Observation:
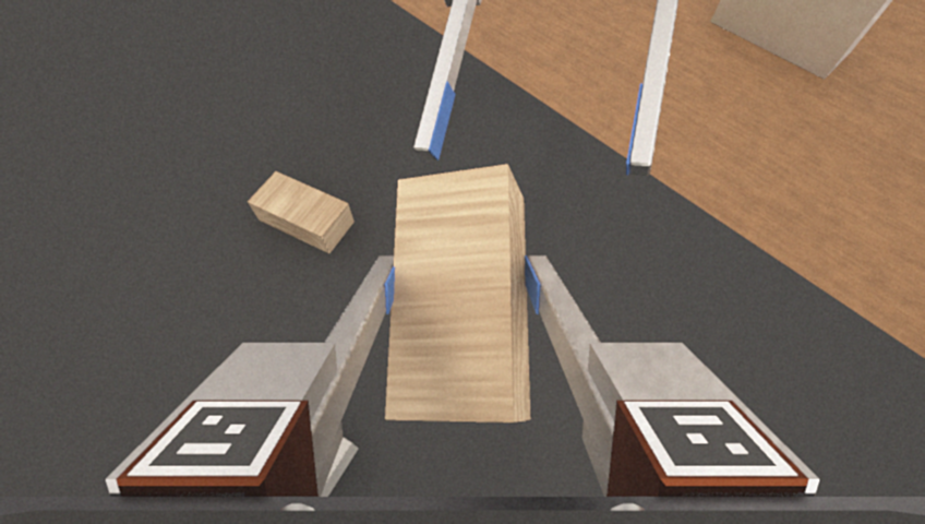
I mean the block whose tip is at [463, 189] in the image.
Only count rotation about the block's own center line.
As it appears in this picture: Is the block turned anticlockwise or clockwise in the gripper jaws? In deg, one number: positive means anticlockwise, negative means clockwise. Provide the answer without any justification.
18

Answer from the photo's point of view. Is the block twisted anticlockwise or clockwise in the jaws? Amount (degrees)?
18° anticlockwise
